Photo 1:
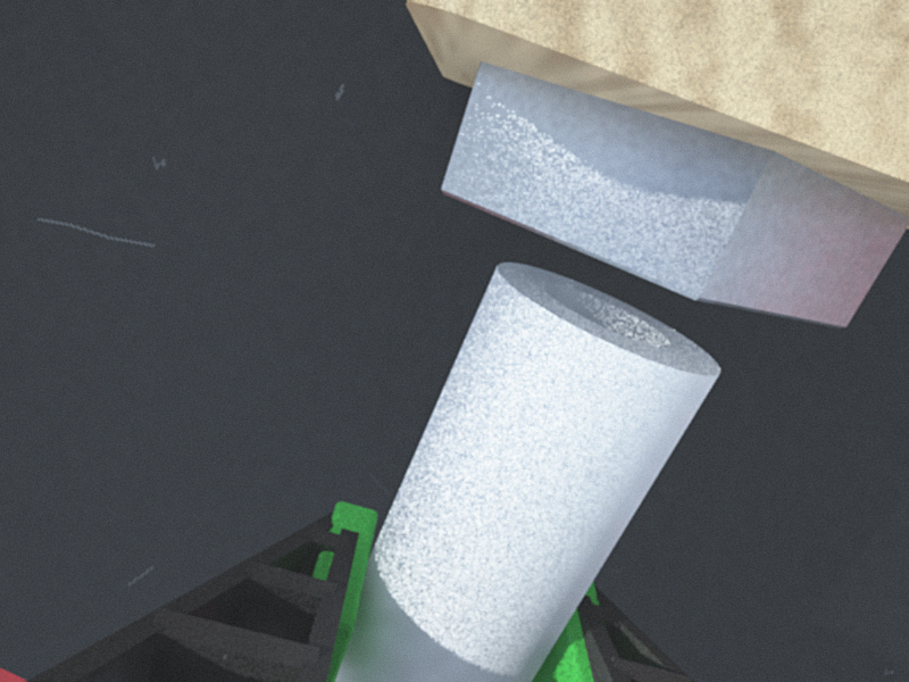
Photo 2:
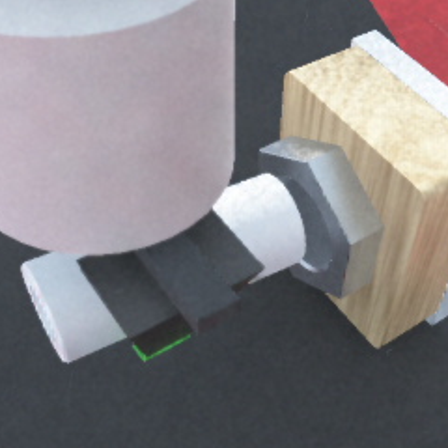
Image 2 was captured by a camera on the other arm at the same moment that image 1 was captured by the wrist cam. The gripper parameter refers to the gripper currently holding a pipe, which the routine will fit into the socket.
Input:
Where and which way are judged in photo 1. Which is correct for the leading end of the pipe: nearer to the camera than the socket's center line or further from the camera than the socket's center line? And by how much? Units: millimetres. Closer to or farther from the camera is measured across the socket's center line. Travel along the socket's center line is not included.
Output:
7.5 mm nearer

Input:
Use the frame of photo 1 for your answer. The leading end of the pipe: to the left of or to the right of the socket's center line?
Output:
Right

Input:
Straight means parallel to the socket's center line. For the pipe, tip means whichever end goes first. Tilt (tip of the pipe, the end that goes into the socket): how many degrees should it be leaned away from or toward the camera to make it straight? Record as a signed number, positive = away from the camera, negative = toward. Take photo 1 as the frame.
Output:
-2°

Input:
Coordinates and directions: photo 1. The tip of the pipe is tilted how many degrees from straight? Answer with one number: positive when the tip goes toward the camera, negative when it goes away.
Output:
-2°
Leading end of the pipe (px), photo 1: (605, 313)
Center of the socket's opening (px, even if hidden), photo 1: (618, 239)
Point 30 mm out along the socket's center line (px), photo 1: (538, 423)
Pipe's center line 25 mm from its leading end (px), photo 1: (525, 469)
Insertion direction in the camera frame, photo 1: [0.31, -0.88, -0.35]
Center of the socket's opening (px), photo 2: (298, 225)
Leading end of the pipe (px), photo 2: (279, 219)
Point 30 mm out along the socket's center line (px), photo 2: (223, 262)
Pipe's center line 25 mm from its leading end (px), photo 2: (211, 246)
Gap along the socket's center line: 8.5 mm
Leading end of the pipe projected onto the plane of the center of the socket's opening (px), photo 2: (300, 208)
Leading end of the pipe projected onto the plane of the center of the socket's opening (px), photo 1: (633, 251)
